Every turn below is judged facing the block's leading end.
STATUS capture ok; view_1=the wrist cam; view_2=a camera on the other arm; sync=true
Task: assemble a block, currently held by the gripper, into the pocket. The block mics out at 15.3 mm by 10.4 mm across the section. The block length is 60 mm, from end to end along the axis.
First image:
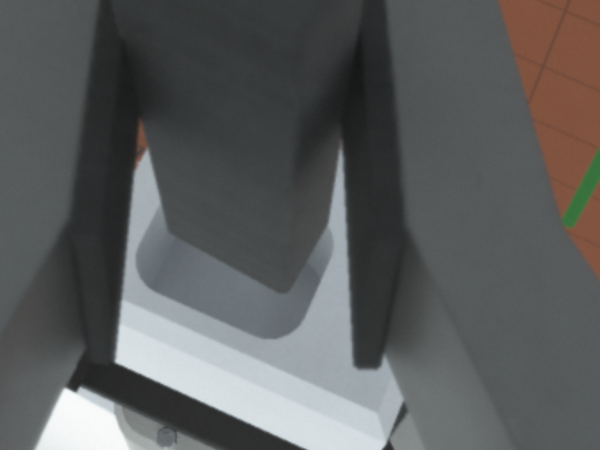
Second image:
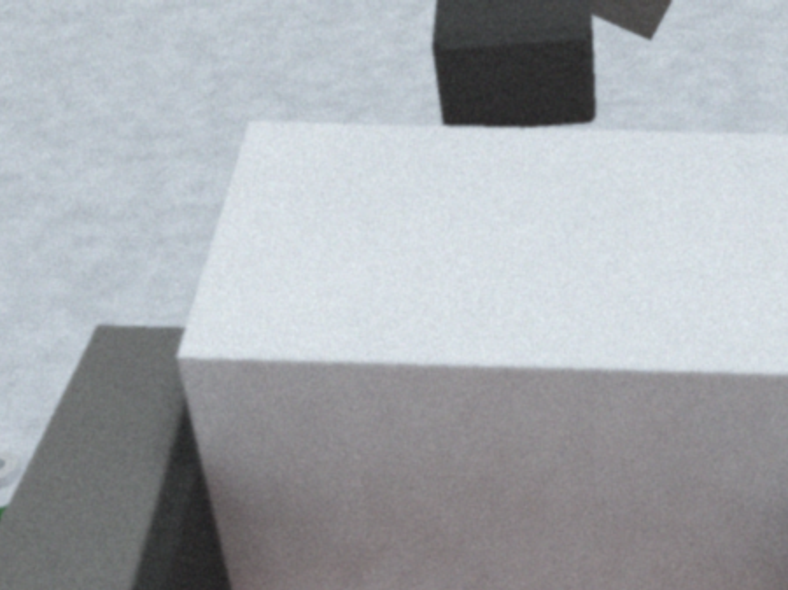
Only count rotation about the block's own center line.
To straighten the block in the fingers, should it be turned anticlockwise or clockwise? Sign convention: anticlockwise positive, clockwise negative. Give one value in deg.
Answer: -29
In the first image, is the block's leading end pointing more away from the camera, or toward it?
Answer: Away
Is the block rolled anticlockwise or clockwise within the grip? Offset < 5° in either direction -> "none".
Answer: Anticlockwise
